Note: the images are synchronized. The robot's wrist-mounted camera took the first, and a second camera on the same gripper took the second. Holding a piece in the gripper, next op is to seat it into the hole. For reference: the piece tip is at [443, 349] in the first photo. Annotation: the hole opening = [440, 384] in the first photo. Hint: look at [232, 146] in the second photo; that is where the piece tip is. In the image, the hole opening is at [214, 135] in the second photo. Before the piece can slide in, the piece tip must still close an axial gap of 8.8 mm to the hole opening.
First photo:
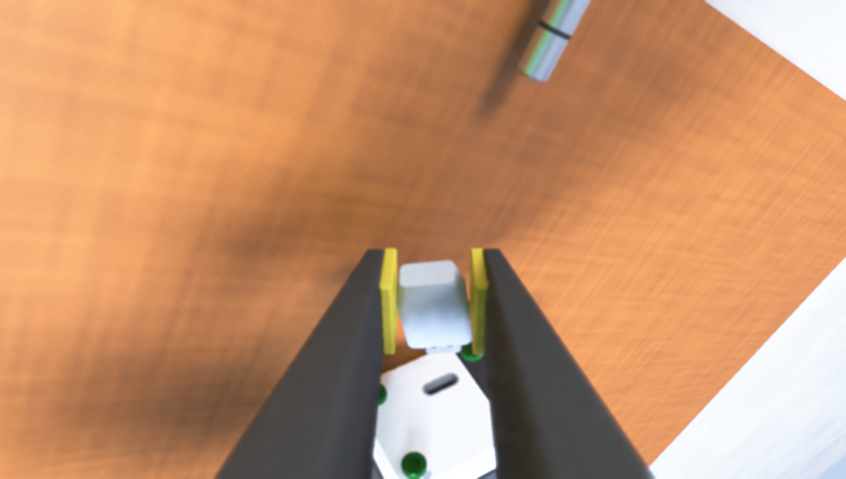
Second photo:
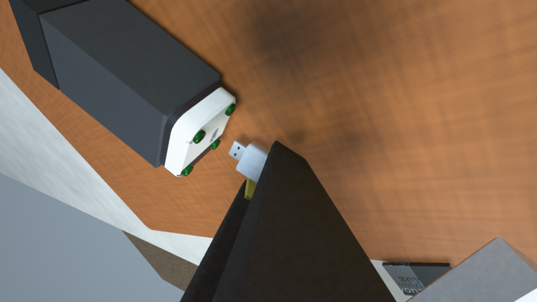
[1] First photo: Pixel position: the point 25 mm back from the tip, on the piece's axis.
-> [429, 283]
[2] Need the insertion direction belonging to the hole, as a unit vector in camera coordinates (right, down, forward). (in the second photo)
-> [-0.78, -0.62, 0.03]
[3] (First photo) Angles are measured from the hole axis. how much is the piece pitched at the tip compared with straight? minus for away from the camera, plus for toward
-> -4°
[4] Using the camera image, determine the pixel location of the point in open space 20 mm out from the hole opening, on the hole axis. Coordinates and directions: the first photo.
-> [441, 332]
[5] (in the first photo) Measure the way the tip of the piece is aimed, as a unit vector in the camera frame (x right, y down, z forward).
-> [0.15, 0.66, 0.73]
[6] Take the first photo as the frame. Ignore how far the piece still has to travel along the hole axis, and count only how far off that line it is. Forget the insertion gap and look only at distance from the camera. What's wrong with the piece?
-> Too far from the camera.
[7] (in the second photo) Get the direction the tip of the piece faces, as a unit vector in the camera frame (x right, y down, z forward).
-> [-0.83, -0.54, 0.14]
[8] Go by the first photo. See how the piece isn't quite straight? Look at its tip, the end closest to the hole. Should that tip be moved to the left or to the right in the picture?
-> Left
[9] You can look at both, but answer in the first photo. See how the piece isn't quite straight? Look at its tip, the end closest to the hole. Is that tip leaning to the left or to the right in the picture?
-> Right
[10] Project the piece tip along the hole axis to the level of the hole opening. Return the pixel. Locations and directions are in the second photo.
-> [216, 134]
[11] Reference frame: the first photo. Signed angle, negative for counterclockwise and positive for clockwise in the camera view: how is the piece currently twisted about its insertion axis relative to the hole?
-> 29°
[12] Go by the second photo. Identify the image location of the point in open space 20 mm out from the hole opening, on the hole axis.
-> [249, 163]
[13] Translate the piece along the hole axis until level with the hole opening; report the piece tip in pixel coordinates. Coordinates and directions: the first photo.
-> [443, 371]
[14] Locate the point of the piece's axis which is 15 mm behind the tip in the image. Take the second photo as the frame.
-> [259, 164]
